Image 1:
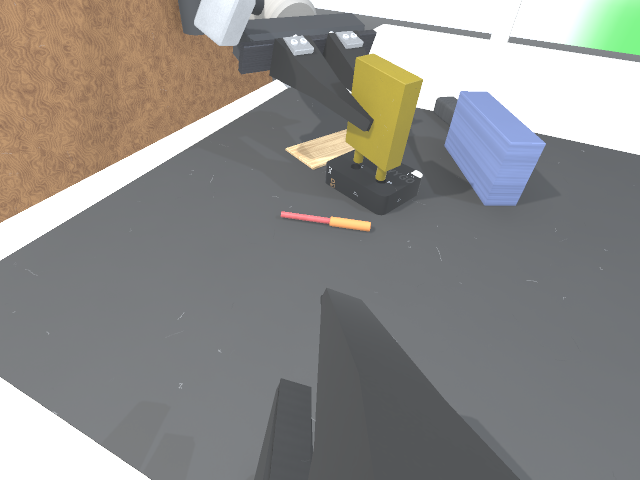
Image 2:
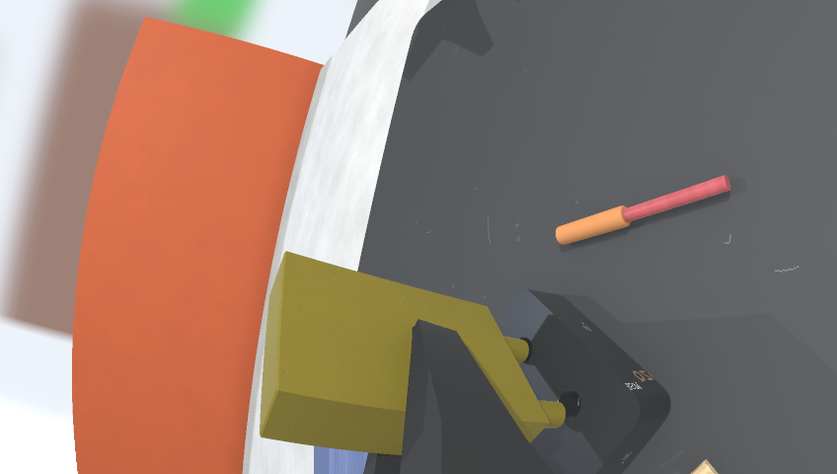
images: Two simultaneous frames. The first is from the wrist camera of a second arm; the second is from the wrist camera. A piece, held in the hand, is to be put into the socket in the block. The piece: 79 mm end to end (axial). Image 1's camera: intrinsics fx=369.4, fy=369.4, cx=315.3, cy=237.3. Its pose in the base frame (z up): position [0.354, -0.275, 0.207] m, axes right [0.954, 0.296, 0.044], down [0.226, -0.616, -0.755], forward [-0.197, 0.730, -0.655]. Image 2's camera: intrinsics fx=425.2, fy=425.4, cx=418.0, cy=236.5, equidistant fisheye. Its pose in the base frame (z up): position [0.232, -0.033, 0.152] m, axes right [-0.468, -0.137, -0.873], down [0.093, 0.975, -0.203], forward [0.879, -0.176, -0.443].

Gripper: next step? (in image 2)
Tilt the piece's rear end 5.4° toward the bottom of the picture, pivoting on its leading end. Turn it 6.9° anticlockwise, as seen from its rear end. Move the piece 1.8 mm toward the top of the picture. Then push it straight in.
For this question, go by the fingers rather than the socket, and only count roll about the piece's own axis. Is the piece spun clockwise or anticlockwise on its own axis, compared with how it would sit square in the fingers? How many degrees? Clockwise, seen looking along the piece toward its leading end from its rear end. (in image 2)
Anticlockwise, 0.1°
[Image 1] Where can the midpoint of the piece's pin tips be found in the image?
[368, 169]
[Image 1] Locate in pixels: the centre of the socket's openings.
[368, 173]
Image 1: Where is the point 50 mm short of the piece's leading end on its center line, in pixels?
[380, 110]
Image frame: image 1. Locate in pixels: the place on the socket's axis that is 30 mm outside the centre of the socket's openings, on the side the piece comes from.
[373, 138]
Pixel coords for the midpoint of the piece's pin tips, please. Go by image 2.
[538, 381]
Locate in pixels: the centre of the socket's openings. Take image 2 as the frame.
[545, 375]
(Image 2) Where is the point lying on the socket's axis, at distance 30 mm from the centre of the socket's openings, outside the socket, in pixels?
[465, 374]
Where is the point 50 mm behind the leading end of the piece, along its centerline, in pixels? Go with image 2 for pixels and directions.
[388, 358]
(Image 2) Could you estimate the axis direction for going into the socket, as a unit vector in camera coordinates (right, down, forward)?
[0.87, 0.20, 0.44]
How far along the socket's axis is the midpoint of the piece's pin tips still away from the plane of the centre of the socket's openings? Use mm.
2.5 mm
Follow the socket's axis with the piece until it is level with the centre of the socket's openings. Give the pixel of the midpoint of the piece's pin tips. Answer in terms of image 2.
[544, 381]
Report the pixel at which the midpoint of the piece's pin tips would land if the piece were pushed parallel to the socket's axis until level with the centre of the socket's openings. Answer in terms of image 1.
[368, 172]
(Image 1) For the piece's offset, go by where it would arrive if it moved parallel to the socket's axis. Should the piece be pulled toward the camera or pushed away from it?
pulled
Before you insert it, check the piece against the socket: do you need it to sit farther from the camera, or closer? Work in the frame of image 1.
Closer
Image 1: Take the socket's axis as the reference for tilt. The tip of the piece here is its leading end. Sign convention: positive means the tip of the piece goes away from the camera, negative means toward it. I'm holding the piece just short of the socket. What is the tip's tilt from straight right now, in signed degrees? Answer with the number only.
5.3
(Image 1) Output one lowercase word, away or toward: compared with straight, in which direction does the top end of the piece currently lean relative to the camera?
toward
